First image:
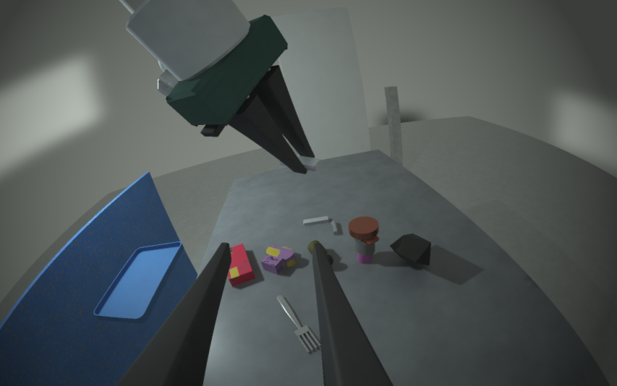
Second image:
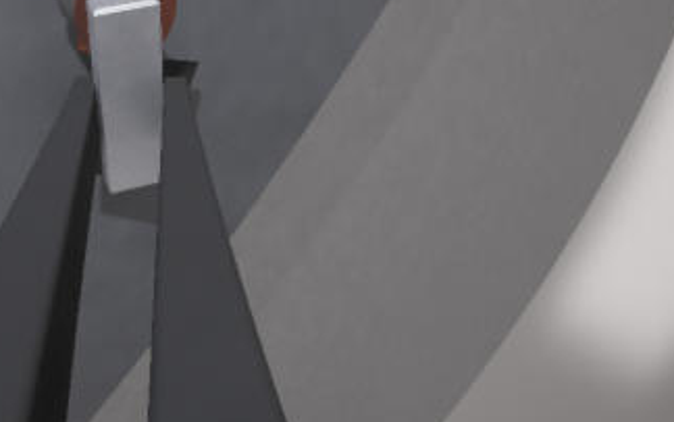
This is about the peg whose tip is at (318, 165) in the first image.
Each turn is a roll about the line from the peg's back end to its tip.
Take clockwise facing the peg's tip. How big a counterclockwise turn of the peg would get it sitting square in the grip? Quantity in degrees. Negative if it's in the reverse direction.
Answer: 20
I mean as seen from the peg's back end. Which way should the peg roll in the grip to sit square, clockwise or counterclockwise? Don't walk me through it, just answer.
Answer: clockwise
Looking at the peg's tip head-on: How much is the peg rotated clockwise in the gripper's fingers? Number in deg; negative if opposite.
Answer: 20
